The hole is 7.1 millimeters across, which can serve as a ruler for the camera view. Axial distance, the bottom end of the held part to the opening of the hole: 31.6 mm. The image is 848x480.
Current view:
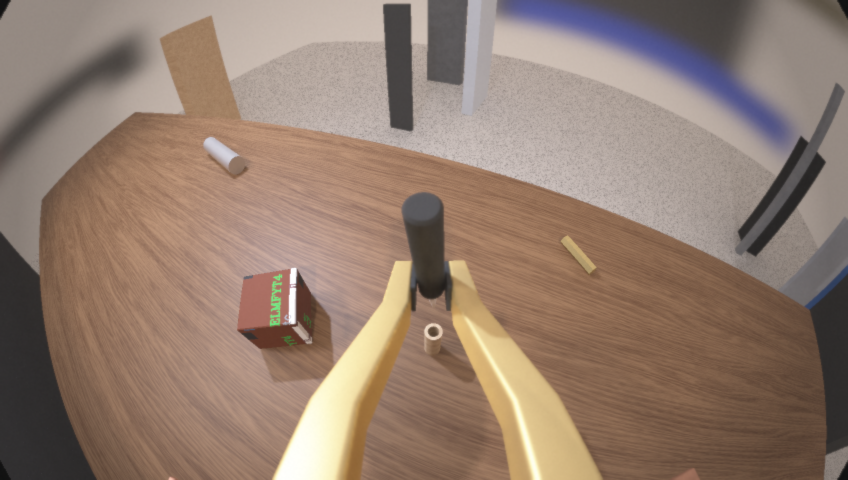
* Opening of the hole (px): (433, 331)
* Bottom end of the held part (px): (433, 306)
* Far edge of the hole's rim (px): (433, 326)
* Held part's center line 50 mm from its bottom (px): (428, 264)
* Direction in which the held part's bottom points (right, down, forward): [0.06, 0.51, 0.86]
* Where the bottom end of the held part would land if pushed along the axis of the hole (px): (432, 330)
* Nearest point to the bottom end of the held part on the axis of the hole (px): (435, 308)
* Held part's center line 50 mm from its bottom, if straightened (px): (437, 244)

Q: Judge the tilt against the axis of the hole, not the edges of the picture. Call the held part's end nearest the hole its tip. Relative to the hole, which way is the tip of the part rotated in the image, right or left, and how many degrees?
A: Right, 2.9 degrees

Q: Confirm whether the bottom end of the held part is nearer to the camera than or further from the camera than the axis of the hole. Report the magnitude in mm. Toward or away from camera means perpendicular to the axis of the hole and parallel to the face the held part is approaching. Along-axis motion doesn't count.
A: Further, 0.7 mm

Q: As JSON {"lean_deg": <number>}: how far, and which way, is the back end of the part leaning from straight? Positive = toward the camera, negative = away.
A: {"lean_deg": 9.8}

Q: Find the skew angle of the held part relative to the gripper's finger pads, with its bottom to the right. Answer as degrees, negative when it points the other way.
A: 3.7
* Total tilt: 10.2°
